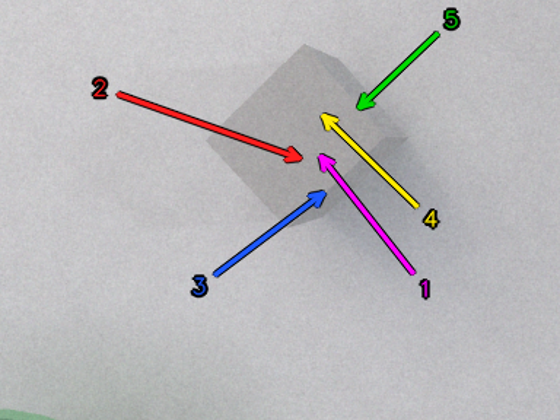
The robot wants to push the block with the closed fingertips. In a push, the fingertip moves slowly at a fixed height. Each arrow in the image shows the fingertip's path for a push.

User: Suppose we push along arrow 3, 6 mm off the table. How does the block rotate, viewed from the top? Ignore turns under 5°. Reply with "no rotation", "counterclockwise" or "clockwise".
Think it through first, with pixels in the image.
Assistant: The push goes from [215, 274] to [322, 193].
In the image, it goes mostly right.
The center of mass is at [314, 139]. Projected to the push's height, it's at [326, 139].
The push's line passes below the center of mass.
Pushing right, below the center of mass, turns it counterclockwise.
Answer: counterclockwise
